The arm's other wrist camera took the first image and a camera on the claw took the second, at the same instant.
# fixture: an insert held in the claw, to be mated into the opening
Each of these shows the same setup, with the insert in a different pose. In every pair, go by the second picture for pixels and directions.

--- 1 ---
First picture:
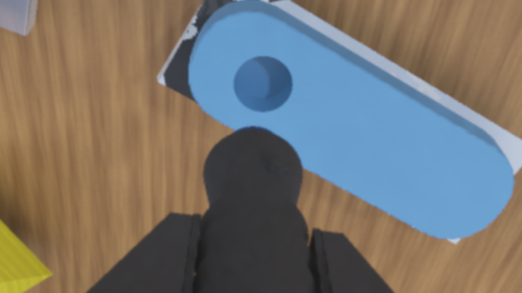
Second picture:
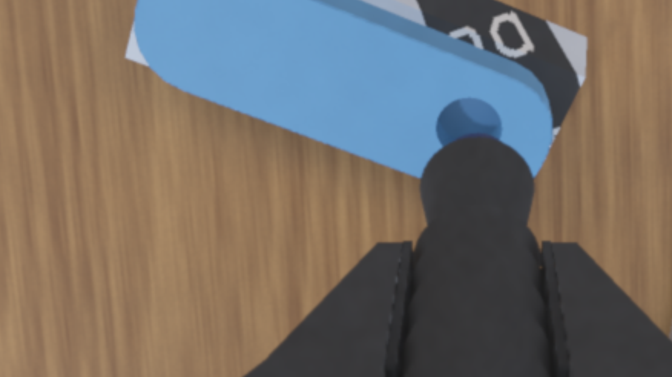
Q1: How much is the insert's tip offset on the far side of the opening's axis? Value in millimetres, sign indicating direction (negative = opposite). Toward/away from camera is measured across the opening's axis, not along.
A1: -4.0

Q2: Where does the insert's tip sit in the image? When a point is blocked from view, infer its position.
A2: (477, 165)

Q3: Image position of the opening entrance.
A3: (469, 128)

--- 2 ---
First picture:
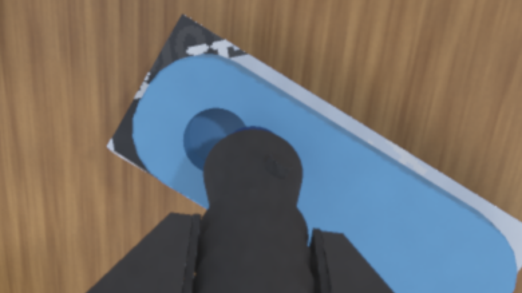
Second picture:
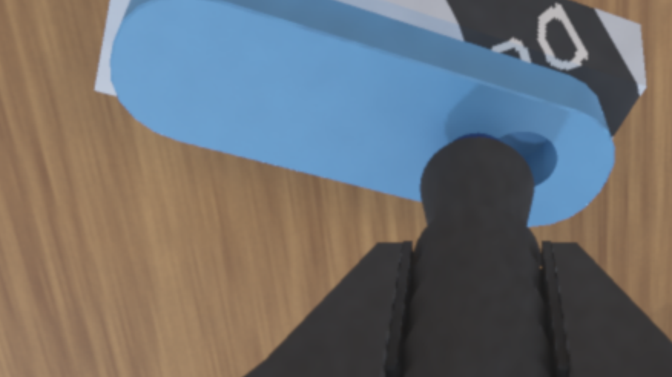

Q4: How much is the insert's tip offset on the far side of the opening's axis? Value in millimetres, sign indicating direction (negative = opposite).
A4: -2.0

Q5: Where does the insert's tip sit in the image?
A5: (477, 165)

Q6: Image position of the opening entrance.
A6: (519, 162)
